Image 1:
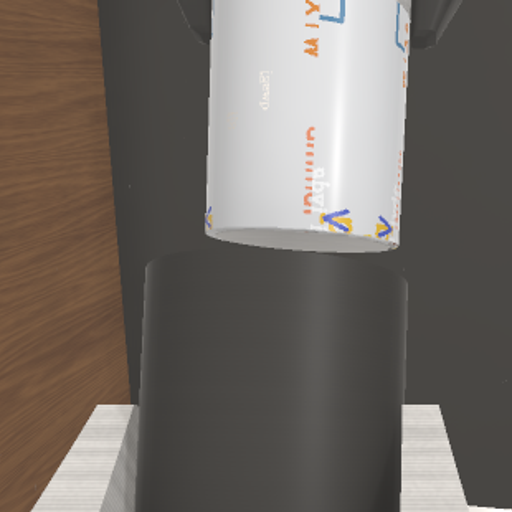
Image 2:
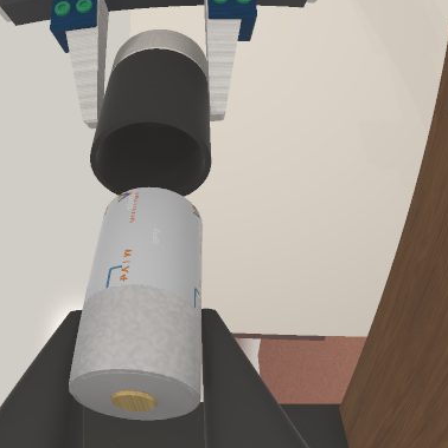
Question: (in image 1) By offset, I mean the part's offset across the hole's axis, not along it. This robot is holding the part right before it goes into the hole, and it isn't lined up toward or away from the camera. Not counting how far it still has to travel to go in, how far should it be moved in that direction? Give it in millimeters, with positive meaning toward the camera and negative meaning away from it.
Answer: +17.6 mm

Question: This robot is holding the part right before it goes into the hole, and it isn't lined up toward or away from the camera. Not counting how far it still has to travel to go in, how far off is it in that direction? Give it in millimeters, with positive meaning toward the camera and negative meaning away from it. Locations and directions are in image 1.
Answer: -17.6 mm

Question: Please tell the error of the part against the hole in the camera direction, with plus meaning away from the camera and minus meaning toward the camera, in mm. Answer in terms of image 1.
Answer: +17.6 mm

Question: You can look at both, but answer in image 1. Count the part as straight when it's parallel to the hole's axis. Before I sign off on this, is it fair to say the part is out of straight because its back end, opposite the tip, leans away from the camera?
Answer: No

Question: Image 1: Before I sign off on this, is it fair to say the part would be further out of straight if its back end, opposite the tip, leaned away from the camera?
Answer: No

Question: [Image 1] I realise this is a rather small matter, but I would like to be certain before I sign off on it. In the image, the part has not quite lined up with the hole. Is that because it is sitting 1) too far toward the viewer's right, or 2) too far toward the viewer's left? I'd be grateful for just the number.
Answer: 1

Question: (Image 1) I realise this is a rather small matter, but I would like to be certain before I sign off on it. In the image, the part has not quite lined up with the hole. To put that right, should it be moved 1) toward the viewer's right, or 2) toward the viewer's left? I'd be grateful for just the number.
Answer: 2
